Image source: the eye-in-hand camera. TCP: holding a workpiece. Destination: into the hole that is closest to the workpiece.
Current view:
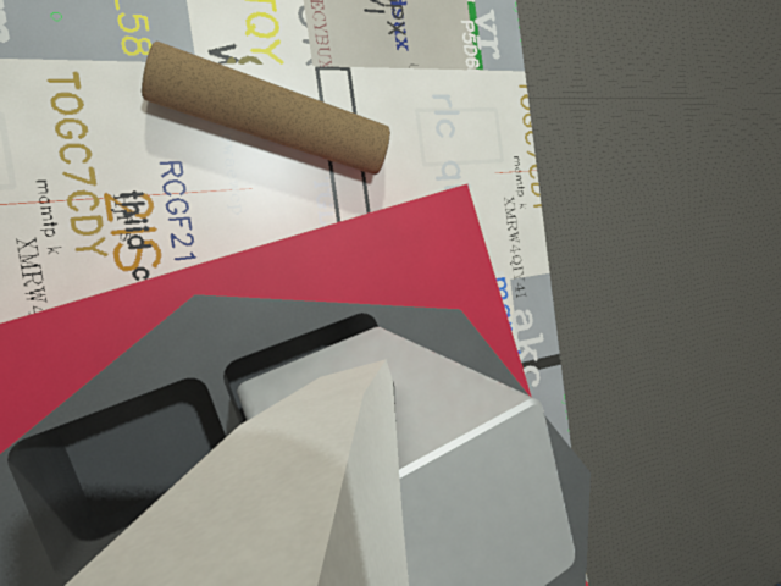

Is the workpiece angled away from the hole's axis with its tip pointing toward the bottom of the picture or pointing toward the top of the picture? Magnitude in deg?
6.8° up

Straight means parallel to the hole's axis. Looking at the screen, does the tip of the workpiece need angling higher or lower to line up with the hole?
Lower

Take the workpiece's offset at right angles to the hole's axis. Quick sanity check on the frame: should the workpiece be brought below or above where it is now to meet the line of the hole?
Above

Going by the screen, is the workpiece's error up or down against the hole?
The error is down on the screen.

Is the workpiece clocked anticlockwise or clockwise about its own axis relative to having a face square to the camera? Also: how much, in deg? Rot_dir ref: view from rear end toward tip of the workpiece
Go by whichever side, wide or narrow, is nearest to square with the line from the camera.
19.9° clockwise

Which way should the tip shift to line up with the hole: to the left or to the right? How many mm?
0.6 mm left

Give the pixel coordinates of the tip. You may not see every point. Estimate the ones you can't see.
(331, 407)

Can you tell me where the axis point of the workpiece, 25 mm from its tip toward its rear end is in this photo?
(356, 436)

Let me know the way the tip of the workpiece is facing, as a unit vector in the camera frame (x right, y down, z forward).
[-0.40, -0.11, 0.91]

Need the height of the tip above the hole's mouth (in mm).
14.0

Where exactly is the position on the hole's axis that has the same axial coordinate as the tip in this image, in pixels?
(329, 403)

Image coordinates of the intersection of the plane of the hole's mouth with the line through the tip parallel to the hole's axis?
(322, 398)
